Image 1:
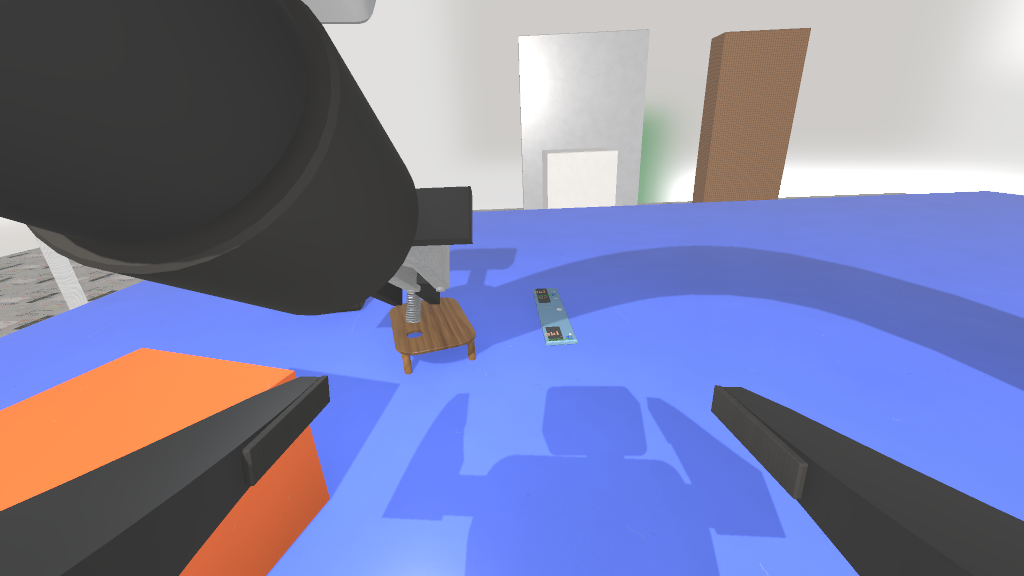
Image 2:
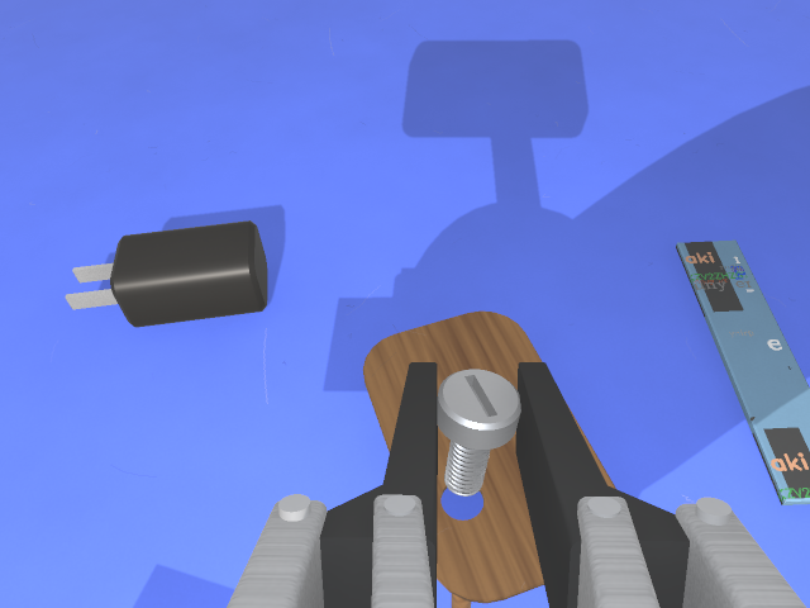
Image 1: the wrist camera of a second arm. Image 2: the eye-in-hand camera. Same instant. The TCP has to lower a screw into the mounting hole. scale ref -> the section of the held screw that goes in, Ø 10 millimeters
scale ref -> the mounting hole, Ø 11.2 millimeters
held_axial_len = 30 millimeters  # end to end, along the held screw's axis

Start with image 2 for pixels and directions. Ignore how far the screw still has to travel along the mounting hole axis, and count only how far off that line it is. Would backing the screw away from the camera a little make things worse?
Yes
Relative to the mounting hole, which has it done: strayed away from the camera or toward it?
away
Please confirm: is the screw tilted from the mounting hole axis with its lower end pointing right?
No
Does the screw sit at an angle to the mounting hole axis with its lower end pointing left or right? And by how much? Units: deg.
Left, 6 degrees
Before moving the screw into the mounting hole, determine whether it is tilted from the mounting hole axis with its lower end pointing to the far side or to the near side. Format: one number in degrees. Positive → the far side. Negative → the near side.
-12
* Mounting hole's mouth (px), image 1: [414, 333]
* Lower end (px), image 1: [413, 321]
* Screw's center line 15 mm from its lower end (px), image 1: [413, 299]
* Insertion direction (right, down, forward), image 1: [0.04, 0.93, 0.36]
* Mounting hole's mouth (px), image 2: [462, 499]
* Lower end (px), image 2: [463, 481]
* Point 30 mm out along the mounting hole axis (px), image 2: [465, 441]
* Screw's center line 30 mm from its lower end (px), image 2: [480, 395]
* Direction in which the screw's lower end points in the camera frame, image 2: [-0.09, 0.80, 0.59]
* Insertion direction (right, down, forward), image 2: [0.04, 0.66, 0.75]
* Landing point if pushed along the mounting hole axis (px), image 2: [462, 497]
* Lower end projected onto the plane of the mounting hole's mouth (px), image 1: [414, 333]
